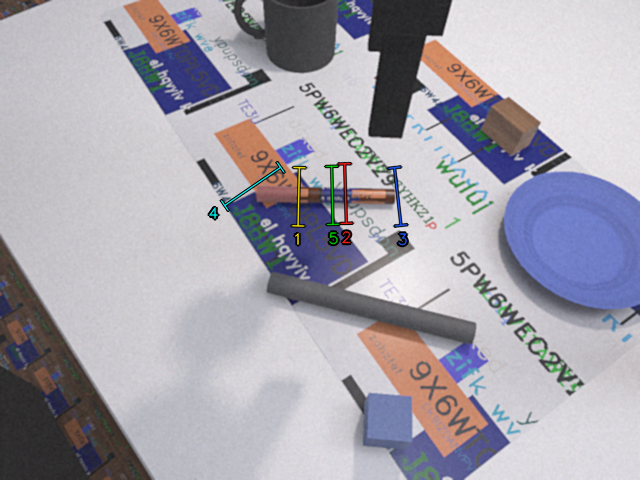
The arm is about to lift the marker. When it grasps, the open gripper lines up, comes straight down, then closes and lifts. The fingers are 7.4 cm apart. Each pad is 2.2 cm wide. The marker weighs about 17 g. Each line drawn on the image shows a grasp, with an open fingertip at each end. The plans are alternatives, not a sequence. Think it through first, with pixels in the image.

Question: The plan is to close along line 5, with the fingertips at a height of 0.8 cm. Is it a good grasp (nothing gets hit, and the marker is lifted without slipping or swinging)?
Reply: Open fingertips: (331, 166) and (332, 224)
Way in: clear.
The fingers overlap it by 0.8 cm from their tips.
Width at the pads: 1.5 cm
Once gripped, the pads press on it about 5° from head-on.
Weight: about 17 g
Center of mass: (325, 195), 0.7 cm horizontally from the middle of where it's gripped
The pads can hold that.
Answer: Yes.

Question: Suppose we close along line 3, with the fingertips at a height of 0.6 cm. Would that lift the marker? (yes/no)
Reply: Open fingertips: (394, 167) and (400, 225)
Way in: clear.
The fingers overlap it by 1.1 cm from their tips.
Width at the pads: 1.5 cm
Once gripped, the pads press on it head-on.
Weight: about 17 g
Center of mass: (325, 195), 6.8 cm horizontally from the middle of where it's gripped
The pads can hold that.
Answer: yes

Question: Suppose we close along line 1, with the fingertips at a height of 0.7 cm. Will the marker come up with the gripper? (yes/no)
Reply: Open fingertips: (299, 167) and (298, 225)
Way in: clear.
The fingers overlap it by 1.0 cm from their tips.
Width at the pads: 1.5 cm
Once gripped, the pads press on it head-on.
Weight: about 17 g
Center of mass: (325, 195), 2.8 cm horizontally from the middle of where it's gripped
The pads can hold that.
Answer: yes
